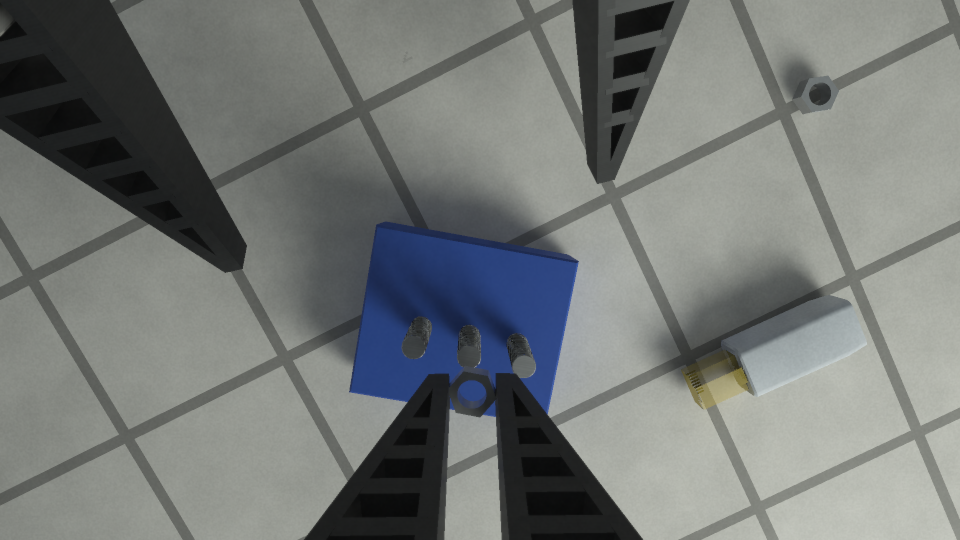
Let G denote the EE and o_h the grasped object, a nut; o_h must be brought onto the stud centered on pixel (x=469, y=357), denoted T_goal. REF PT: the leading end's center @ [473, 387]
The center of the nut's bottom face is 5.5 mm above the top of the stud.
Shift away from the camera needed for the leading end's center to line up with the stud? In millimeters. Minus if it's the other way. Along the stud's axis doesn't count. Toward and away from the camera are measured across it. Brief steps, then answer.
Leading end at [473, 387], stud at [469, 357]
Gap along the axis ≈ 5.5 mm
Pushed straight on, it lands at [473, 380]
Its miss has a component of 22.8 px away from the camera
Scale that way ≈ 4.06 px/mm
Offset = 22.8 / 4.06 = 5.6 mm
So: -5.6
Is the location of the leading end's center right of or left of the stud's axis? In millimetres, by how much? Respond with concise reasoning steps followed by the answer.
Leading end at [473, 387], stud at [469, 357]
Gap along the axis ≈ 5.5 mm
Pushed straight on, it lands at [473, 380]
Its miss has a component of 4.1 px right
Scale that way ≈ 4.18 px/mm
Offset = 4.1 / 4.18 = 1.0 mm
So: 1.0 mm right
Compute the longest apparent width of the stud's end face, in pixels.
24
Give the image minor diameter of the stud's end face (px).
23
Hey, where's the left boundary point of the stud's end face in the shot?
[456, 357]
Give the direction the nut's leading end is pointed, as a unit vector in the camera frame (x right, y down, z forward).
[0.04, -0.09, 1.00]
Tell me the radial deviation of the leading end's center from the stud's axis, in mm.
5.7
